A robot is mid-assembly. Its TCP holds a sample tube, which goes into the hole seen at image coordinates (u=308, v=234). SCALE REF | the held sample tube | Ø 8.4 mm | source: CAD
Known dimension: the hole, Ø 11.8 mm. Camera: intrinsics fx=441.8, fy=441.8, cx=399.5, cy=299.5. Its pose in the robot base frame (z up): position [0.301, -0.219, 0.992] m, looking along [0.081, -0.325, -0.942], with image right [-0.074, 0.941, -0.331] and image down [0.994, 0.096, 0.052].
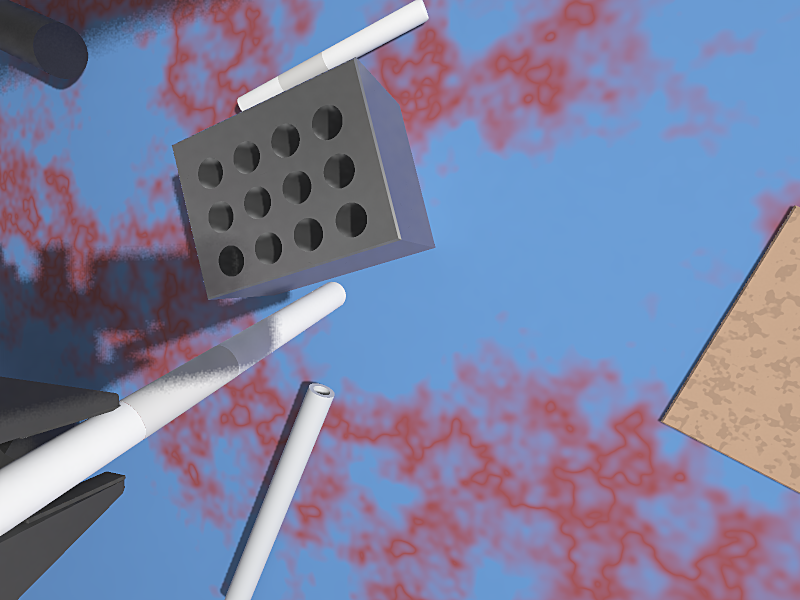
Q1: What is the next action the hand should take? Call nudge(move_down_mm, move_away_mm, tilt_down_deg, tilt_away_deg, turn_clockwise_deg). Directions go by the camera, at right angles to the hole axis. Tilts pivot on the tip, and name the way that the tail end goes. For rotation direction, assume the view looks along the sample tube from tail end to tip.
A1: nudge(-18.8, 17.7, -18, -6, 0)

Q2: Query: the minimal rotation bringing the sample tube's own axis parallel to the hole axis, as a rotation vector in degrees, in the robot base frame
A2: [-6, -18, 0]

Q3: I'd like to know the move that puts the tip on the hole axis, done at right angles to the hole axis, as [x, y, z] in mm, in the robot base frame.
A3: [-18.5, -18.1, 0.0]

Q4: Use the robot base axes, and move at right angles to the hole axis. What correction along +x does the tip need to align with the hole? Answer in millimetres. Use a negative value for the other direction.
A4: -18.5
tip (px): x=335, y=293
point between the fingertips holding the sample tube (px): x=114, y=440
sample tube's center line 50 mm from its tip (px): x=211, y=370
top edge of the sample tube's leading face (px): x=334, y=282
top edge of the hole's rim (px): x=308, y=217
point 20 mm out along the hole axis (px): x=273, y=229
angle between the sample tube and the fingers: 17.4 deg
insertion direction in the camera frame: [0.33, -0.05, 0.94]
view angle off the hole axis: 31.4 deg
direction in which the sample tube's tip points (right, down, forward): [0.42, -0.35, 0.83]
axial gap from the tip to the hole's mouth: 11.7 mm
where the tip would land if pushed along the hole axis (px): x=351, y=292
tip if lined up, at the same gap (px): x=289, y=231
